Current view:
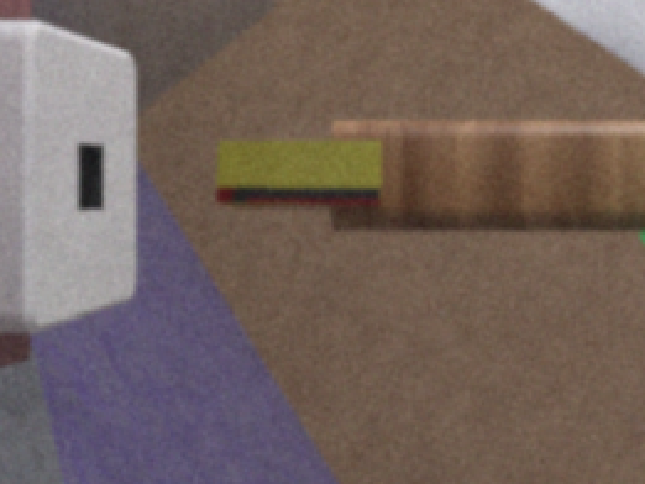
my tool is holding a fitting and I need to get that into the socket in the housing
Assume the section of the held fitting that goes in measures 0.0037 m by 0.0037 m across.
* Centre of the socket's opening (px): x=91, y=177
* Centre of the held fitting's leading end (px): x=224, y=175
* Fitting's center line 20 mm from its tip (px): x=558, y=175
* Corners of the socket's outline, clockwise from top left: x=78, y=142, x=103, y=144, x=103, y=209, x=78, y=211
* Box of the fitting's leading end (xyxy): [215, 141, 232, 208]
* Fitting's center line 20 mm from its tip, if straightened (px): x=558, y=176
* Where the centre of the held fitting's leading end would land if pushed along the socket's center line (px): x=72, y=175
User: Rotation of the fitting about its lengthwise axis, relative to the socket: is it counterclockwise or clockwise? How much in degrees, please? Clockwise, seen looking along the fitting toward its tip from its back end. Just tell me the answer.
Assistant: Clockwise, 6°
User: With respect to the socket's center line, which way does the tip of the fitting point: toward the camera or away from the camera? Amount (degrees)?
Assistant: Away, 1°
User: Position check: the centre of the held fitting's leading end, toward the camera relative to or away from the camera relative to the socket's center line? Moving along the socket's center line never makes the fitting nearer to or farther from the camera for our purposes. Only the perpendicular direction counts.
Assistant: Toward
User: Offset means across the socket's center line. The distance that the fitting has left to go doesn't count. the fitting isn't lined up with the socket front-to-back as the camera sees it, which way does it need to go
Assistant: back, away from the camera
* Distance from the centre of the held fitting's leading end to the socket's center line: 3.1 mm
